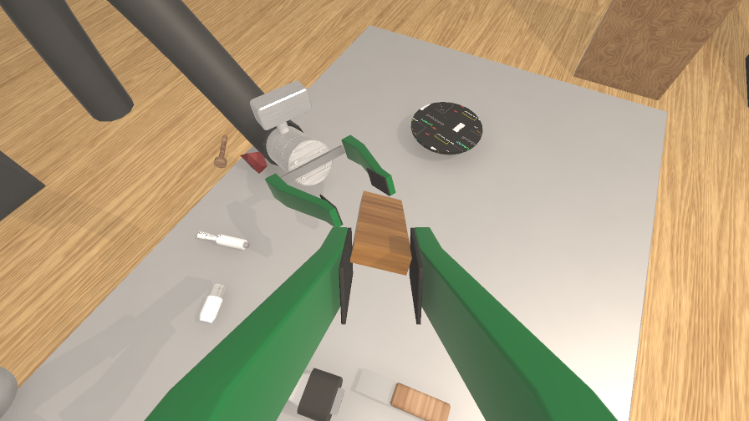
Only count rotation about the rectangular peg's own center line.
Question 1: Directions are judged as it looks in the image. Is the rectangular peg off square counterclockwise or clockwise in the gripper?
clockwise
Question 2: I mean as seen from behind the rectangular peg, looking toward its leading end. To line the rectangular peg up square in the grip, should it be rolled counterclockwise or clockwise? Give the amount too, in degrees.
15° counterclockwise
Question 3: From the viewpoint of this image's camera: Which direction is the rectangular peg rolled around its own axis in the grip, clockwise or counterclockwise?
clockwise
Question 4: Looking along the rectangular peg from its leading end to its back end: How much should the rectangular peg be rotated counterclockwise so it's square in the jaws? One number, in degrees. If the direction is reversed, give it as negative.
-15
